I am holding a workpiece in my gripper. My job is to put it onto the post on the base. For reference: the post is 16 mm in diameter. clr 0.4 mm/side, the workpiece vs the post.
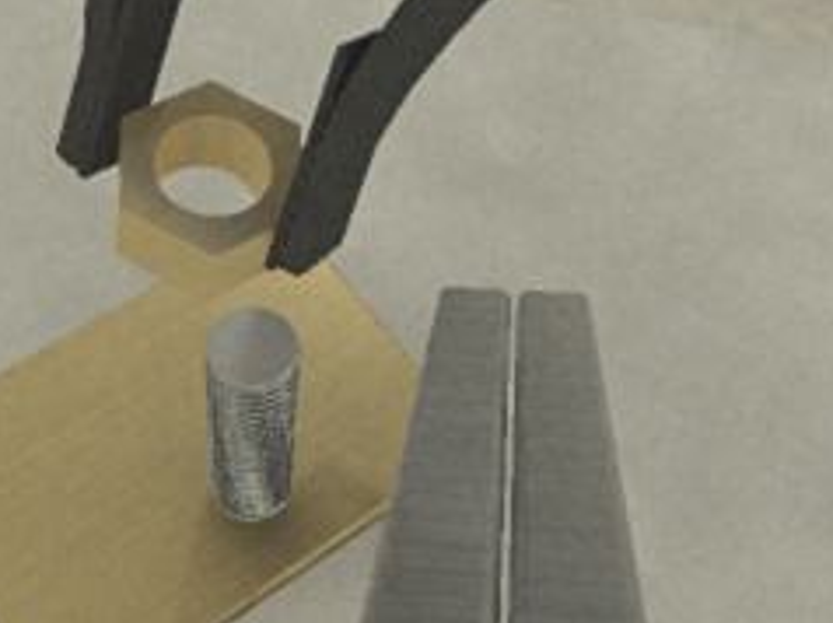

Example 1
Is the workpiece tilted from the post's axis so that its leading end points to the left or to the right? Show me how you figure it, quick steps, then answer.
Leading end at [203, 213]
10 mm back along its center line: [210, 178]
If it were straight, that would be at [202, 173]
The difference has a component of 8.4 px to the right
At about 7.05 px/mm, that's 8.4 / 7.05 = 1.2 mm
Its back end leans asin(1.2 / 10) = 7° that way, so its leading end points to the left
Answer: left
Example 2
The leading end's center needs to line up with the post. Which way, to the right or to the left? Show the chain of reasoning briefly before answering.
Leading end at [203, 213], post at [252, 346]
Gap along the axis ≈ 28.1 mm
Pushed straight on, it lands at [207, 311]
Its miss has a component of 44.5 px to the left
Scale that way ≈ 6.12 px/mm
Offset = 44.5 / 6.12 = 7.3 mm
Answer: right
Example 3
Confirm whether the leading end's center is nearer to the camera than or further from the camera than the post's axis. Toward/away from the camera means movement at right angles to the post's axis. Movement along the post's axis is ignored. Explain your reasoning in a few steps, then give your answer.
Leading end at [203, 213], post at [252, 346]
Gap along the axis ≈ 28.1 mm
Pushed straight on, it lands at [207, 311]
Its miss has a component of 36.3 px further from the camera
Scale that way ≈ 5.32 px/mm
Offset = 36.3 / 5.32 = 6.8 mm
Answer: further
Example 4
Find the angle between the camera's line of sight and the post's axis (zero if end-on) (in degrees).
29
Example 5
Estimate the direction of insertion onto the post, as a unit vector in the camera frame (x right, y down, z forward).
[-0.07, 0.61, 0.79]
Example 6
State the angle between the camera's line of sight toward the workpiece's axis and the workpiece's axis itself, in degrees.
31
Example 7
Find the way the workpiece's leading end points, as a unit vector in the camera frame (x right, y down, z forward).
[-0.19, 0.55, 0.81]
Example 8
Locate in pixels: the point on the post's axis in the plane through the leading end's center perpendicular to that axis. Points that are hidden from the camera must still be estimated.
[253, 251]
